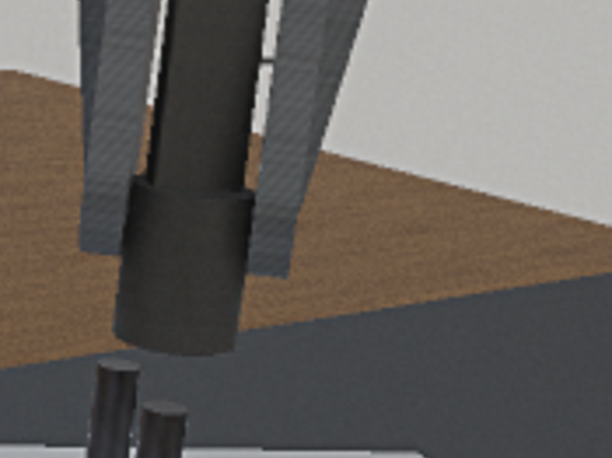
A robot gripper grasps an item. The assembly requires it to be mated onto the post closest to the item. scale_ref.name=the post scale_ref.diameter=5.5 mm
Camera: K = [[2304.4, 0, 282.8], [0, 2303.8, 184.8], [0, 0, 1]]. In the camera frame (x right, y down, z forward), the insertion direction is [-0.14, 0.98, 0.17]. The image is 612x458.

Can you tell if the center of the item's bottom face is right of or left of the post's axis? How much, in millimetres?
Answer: 0 mm
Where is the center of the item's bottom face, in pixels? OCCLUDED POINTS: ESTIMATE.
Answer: (173, 339)
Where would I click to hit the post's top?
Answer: (165, 407)
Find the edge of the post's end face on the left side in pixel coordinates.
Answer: (142, 404)
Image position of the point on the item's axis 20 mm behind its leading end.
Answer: (195, 173)
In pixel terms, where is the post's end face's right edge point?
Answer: (188, 410)
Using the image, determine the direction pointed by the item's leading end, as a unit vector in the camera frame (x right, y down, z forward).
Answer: [-0.13, 0.98, 0.17]
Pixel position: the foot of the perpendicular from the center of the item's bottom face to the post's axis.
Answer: (174, 339)
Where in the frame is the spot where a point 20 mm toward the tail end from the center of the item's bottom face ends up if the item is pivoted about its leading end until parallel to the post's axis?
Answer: (195, 173)
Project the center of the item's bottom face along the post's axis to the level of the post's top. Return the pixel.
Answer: (164, 407)
